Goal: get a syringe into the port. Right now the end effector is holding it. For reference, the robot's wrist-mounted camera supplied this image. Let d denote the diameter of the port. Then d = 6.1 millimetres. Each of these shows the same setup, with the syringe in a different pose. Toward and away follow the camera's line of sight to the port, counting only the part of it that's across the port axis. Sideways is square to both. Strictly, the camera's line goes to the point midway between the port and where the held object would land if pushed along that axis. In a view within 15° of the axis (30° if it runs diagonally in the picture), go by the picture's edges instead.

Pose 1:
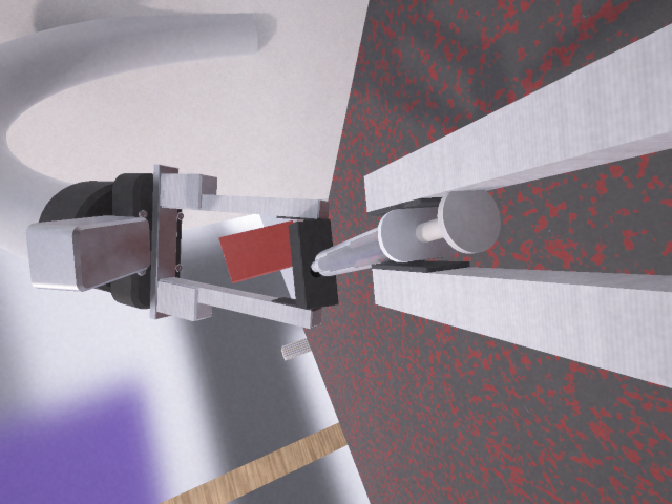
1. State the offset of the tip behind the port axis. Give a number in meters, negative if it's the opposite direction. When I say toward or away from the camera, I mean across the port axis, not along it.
-0.0025
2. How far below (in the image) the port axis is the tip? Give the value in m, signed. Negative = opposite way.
-0.0018
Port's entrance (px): [316, 270]
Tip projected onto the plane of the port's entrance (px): [311, 266]
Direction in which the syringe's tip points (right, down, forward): [-0.33, 0.12, 0.94]

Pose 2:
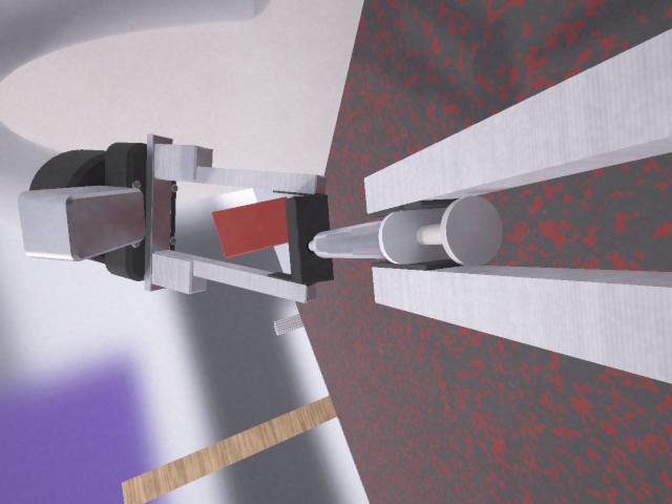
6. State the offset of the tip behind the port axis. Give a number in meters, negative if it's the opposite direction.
-0.0022
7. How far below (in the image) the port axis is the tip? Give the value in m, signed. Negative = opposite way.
-0.0002
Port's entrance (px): [312, 246]
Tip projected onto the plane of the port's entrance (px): [308, 245]
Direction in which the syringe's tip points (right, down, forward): [-0.34, 0.01, 0.94]

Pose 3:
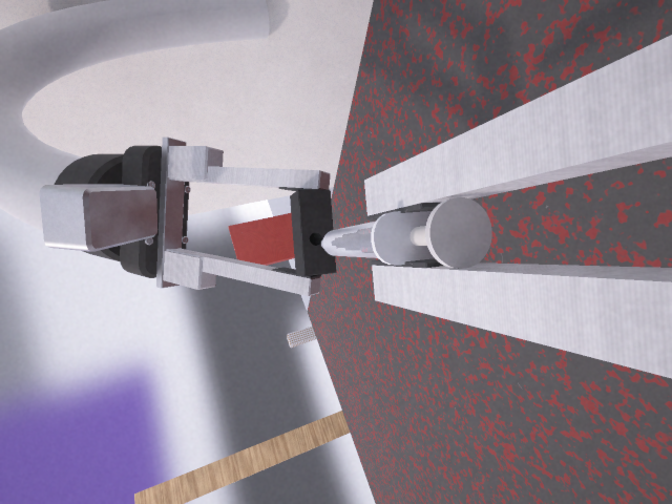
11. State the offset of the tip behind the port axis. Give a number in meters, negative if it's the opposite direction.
0.0011
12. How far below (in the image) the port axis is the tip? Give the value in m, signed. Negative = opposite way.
0.0026
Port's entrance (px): [315, 238]
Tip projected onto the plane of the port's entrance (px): [318, 244]
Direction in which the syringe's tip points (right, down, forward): [-0.26, 0.00, 0.96]

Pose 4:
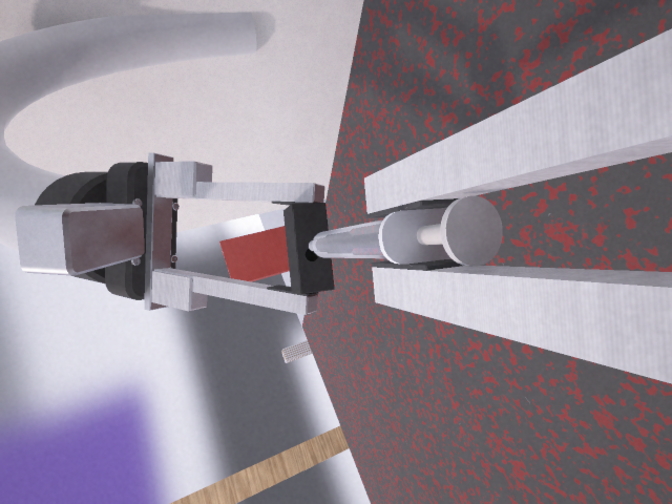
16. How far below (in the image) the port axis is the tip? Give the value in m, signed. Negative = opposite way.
-0.0037
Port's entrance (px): [312, 254]
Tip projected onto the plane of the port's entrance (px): [310, 246]
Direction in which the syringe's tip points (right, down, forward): [-0.34, 0.01, 0.94]

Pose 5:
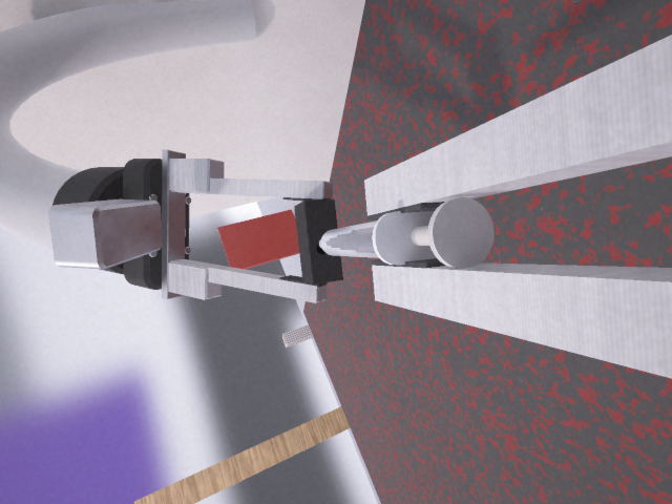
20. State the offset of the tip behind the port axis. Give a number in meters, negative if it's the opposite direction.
-0.0041
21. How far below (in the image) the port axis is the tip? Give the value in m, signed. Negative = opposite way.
-0.0021
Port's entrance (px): [322, 248]
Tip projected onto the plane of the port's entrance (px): [313, 244]
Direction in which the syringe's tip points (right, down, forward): [-0.28, -0.01, 0.96]

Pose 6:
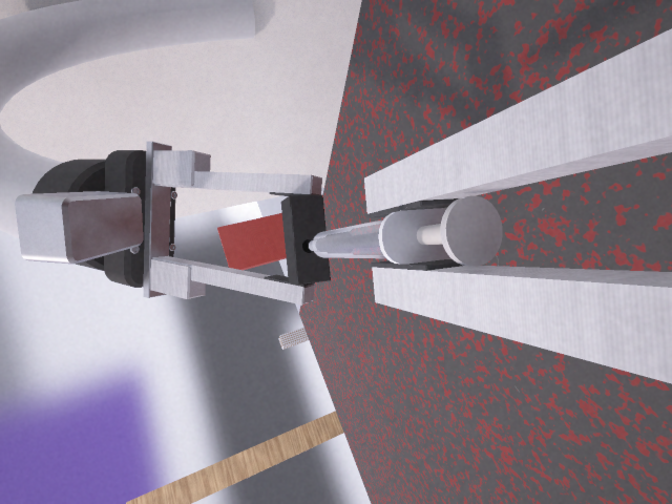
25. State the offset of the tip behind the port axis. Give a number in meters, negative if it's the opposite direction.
0.0000
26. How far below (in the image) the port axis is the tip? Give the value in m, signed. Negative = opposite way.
0.0000
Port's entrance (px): [308, 246]
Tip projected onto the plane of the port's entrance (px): [308, 246]
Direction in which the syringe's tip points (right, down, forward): [-0.34, 0.01, 0.94]

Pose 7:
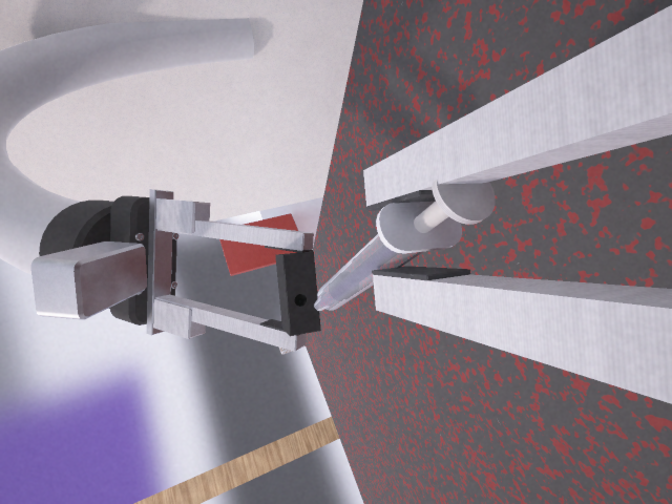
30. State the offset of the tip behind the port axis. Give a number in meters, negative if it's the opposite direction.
0.0010
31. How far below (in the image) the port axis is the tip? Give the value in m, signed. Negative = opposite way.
-0.0012
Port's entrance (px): [300, 300]
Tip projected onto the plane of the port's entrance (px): [303, 298]
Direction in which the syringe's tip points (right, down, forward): [-0.31, 0.34, 0.89]

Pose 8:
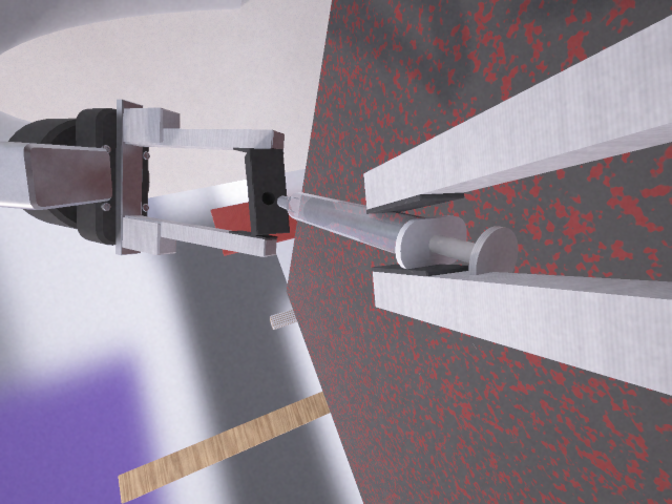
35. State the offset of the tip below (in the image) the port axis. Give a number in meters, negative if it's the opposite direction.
0.0037
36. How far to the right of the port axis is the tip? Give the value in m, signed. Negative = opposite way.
0.0015
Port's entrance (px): [268, 198]
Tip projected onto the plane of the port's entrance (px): [271, 206]
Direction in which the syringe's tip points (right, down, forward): [-0.53, -0.23, 0.82]
